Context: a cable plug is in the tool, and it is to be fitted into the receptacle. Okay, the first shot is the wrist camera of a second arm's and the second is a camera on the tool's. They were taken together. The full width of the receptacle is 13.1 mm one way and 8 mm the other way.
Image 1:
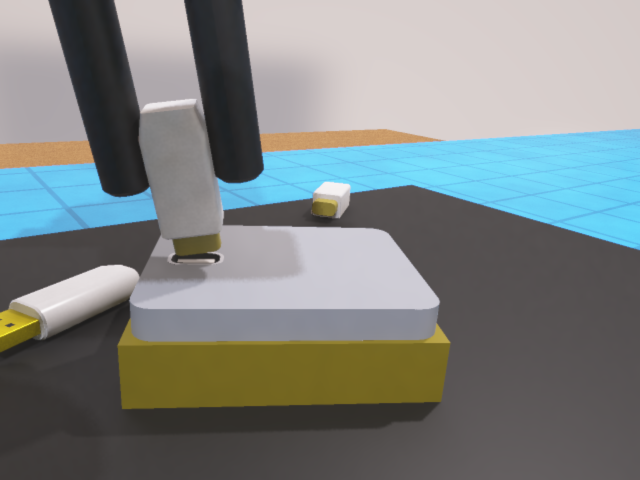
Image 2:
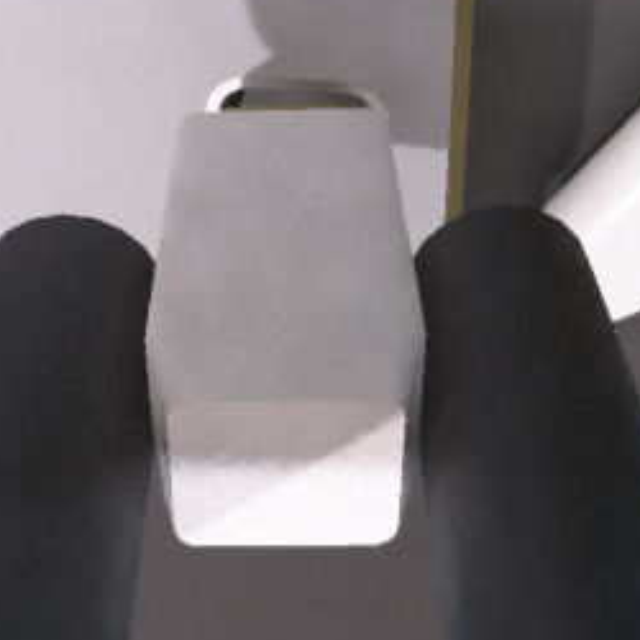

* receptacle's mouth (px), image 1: [196, 258]
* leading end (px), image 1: [198, 248]
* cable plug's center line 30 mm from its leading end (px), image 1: [176, 141]
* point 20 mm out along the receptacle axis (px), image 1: [195, 187]
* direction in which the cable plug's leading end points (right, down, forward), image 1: [0.08, 0.89, 0.46]
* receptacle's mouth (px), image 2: [297, 131]
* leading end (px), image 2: [281, 146]
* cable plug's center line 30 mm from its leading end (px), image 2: [285, 377]
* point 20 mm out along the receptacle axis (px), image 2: [258, 291]
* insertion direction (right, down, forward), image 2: [0.25, -0.61, 0.75]
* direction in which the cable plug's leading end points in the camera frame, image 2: [0.11, -0.50, 0.86]
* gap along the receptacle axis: 3 mm
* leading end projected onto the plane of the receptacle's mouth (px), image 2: [287, 123]
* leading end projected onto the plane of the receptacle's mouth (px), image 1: [198, 259]

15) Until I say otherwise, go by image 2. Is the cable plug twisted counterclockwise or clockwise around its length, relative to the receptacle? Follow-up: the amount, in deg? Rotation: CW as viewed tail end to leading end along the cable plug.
0 degrees

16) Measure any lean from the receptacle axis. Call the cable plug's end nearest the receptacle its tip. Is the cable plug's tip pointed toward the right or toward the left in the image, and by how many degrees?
Toward the left, 7°

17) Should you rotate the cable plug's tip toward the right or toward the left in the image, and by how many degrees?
Toward the right, 7°

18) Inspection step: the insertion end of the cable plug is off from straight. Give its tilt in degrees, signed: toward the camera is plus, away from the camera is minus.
-9°

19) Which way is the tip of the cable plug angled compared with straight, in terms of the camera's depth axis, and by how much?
Away from the camera, 9°

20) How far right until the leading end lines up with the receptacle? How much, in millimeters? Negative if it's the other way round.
1

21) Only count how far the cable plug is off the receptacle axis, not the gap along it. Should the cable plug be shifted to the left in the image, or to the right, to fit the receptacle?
It should be shifted to the right.

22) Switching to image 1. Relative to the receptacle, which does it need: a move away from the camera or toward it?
away

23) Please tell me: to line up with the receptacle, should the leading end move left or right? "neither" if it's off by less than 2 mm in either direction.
neither

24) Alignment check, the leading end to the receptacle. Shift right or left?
left
